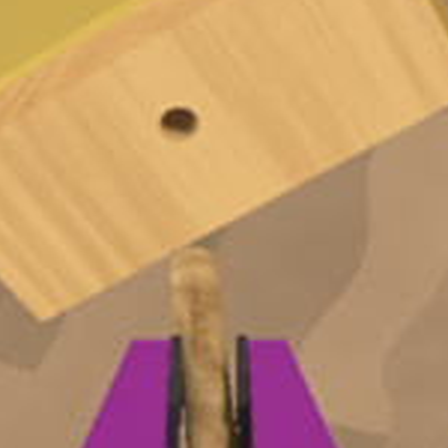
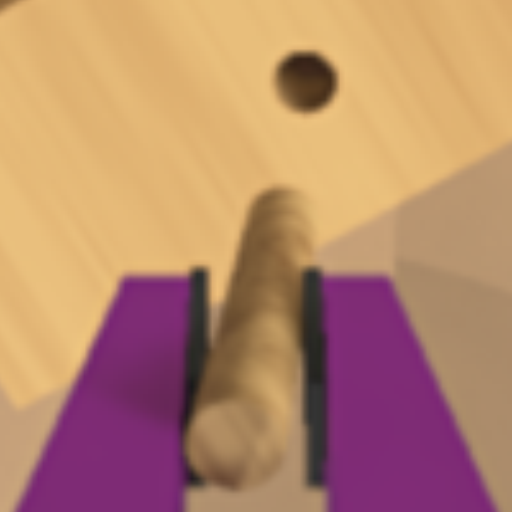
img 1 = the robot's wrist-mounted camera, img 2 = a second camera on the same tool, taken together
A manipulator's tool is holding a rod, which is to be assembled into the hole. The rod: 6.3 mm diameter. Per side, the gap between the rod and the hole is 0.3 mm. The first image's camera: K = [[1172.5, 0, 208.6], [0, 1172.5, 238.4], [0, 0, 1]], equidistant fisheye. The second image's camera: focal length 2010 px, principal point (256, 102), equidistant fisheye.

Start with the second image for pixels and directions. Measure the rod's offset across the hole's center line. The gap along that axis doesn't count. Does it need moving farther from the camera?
No.
